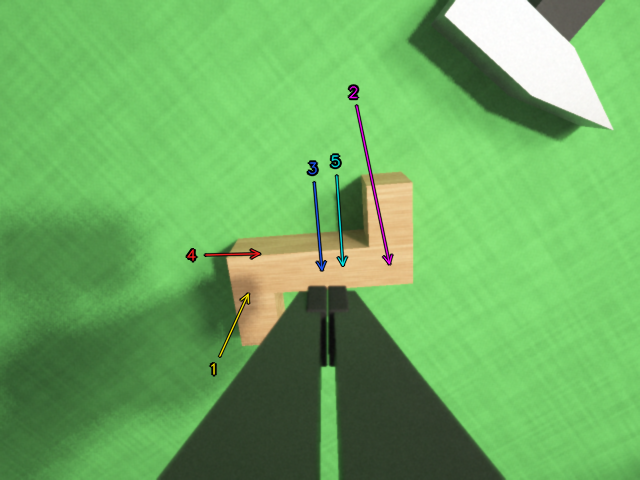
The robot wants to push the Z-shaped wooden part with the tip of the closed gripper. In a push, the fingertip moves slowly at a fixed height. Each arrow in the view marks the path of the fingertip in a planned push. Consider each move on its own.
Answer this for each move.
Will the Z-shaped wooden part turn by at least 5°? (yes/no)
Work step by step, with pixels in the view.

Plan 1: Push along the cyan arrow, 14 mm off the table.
Center of mass: [320, 259]
Path: [336, 175] to [342, 265]
Looking along the push, its line passes 13 mm left of the center of mass.
Pushing on the left turns it clockwise.
Answer: yes

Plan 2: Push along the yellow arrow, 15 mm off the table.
Center of mass: [320, 259]
Path: [219, 356] to [248, 294]
Looking along the push, its line passes 31 mm left of the center of mass.
The fingertip meets that side 60° from head-on, so it slides along it, and the force ends up near the center of mass.
Answer: no

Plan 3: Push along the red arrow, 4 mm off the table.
Center of mass: [320, 259]
Path: [205, 254] to [259, 253]
The line of the push goes through the center of mass.
That leaves almost no lever to turn it.
Answer: no
